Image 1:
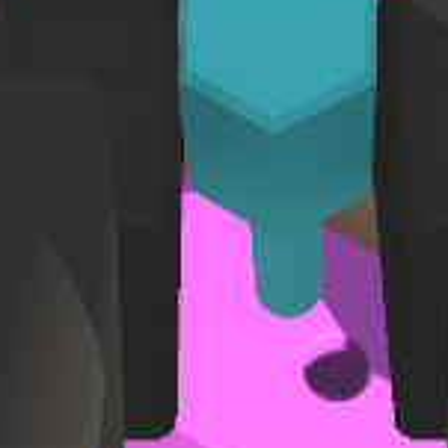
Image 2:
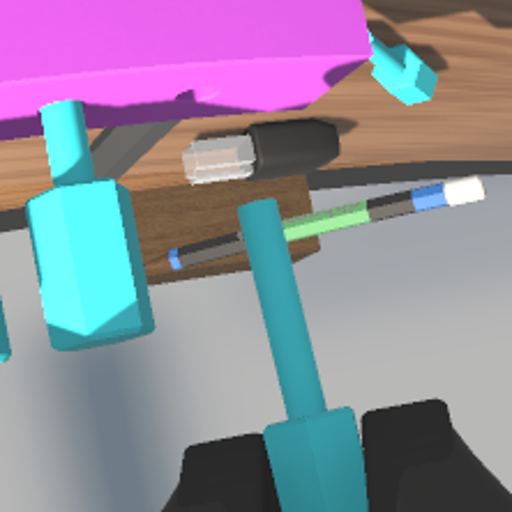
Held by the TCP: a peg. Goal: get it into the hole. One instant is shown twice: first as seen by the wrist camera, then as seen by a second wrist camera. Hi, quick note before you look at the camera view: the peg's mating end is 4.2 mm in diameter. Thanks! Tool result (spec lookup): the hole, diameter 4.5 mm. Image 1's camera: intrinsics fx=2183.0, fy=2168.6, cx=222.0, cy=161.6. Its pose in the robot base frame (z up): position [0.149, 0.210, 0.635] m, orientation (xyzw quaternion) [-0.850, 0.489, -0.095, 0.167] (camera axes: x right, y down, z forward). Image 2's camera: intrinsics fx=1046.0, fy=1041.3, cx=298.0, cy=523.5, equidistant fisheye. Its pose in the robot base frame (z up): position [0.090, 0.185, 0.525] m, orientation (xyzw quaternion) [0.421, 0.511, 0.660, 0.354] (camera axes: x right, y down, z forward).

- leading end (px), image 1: [288, 286]
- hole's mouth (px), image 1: [336, 367]
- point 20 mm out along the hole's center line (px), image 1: [351, 270]
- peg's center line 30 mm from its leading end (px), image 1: [280, 97]
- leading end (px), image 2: [256, 204]
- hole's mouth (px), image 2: [198, 94]
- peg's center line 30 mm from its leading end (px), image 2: [323, 480]
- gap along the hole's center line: 13.0 mm
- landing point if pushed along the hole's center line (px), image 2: [233, 90]
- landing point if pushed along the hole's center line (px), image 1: [283, 347]
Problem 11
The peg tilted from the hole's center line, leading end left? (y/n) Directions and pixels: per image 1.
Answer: no
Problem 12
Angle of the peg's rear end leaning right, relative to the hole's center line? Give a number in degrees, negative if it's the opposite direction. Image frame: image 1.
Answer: -2
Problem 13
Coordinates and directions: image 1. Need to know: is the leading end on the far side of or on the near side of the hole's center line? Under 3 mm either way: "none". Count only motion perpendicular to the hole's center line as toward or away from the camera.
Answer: none
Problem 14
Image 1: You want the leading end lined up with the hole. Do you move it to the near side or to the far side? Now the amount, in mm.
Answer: near side, 0.9 mm
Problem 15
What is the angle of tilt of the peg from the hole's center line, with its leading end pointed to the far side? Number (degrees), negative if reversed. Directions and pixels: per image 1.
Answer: 0
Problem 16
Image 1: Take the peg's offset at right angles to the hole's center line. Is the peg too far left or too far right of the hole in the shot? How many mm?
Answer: Left, 3.7 mm
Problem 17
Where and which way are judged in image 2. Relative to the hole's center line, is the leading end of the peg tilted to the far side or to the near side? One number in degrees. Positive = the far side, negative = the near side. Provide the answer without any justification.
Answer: 0
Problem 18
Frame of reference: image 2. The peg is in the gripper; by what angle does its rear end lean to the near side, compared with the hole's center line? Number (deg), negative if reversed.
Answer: 0
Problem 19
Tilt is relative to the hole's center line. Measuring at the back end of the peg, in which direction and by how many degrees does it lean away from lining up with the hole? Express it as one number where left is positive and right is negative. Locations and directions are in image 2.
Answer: -2°
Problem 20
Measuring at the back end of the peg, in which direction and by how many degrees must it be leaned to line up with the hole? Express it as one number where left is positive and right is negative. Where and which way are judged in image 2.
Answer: +2°
